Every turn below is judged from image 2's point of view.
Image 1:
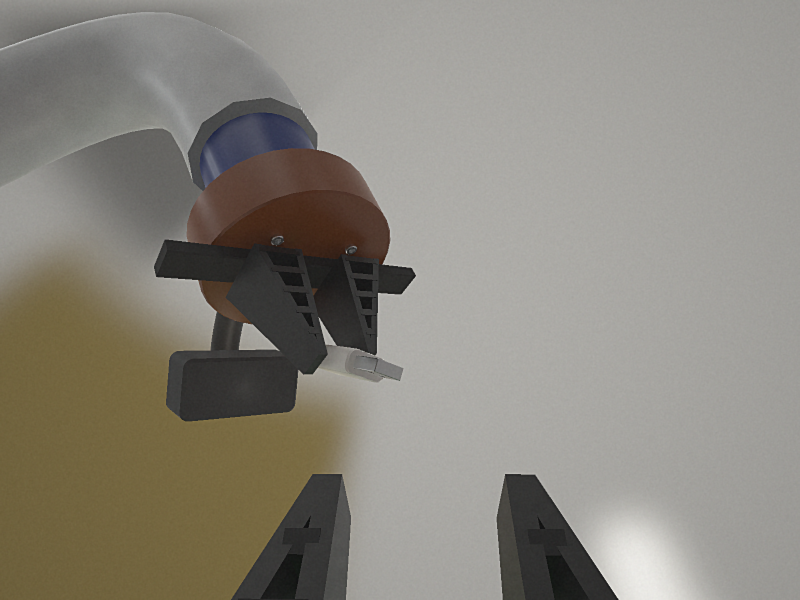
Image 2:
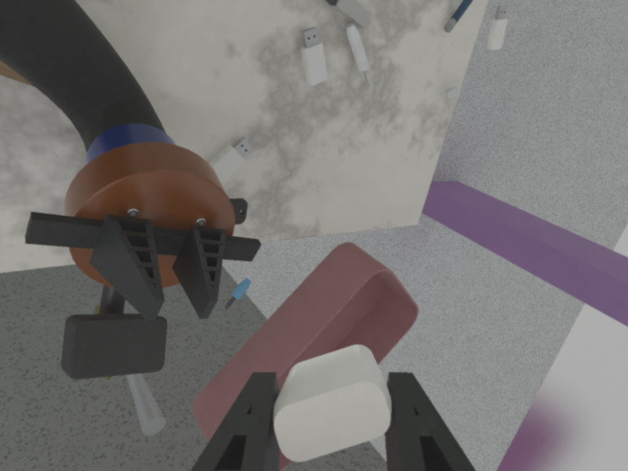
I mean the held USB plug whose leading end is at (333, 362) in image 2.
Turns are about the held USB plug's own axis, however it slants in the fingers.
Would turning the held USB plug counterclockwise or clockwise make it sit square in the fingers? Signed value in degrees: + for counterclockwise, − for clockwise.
-18
